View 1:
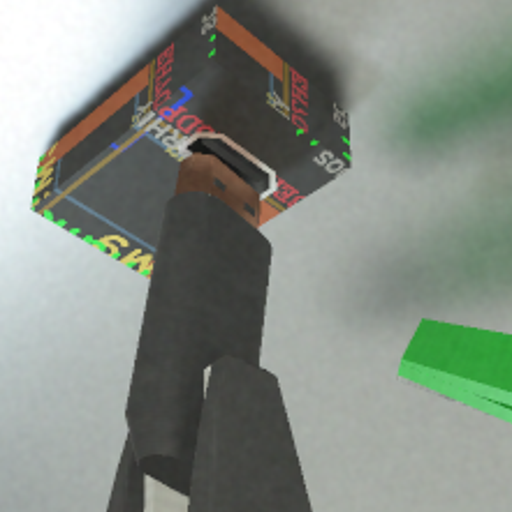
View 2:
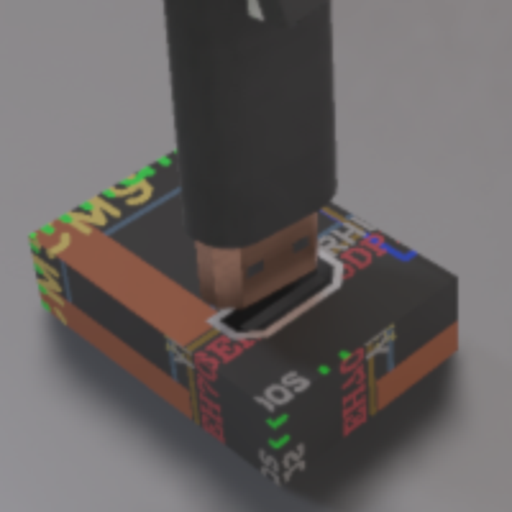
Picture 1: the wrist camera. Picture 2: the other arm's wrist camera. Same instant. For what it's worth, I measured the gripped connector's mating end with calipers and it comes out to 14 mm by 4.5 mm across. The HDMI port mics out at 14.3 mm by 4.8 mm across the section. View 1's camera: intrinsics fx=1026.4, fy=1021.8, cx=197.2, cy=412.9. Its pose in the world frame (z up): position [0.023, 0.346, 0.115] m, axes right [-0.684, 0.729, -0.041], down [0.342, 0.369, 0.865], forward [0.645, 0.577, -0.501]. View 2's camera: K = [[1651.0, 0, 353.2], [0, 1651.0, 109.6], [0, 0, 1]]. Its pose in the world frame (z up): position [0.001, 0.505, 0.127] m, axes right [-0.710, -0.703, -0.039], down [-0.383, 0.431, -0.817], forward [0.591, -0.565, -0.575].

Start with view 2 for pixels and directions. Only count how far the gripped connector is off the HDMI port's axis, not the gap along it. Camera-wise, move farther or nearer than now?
Nearer

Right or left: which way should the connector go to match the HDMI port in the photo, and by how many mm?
Right, 1.7 mm

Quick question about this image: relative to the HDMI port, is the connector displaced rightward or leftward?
It's displaced leftward.

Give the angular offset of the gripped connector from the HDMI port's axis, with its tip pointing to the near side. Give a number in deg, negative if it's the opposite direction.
4.7

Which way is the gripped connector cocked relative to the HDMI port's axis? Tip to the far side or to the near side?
Near side

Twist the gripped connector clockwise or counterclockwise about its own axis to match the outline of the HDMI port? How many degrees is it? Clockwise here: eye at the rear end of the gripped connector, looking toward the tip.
2.4 degrees counterclockwise

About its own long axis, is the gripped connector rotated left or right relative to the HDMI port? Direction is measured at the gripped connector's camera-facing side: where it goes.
Left
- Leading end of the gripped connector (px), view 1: (226, 181)
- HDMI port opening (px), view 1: (233, 164)
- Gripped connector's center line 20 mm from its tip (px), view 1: (209, 291)
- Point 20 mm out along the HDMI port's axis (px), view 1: (229, 276)
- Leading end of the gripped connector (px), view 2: (266, 280)
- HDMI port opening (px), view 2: (283, 297)
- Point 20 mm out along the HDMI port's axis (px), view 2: (270, 144)
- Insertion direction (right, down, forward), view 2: [0.04, 0.82, 0.58]
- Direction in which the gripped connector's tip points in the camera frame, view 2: [0.02, 0.86, 0.50]
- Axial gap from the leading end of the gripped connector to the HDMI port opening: 1.5 mm
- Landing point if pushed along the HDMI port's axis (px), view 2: (267, 291)
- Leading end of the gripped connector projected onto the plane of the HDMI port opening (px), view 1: (226, 173)

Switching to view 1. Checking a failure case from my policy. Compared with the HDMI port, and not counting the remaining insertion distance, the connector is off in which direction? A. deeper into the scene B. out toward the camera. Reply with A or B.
A

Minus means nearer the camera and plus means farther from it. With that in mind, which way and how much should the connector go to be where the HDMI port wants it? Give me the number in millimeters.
-1.8 mm
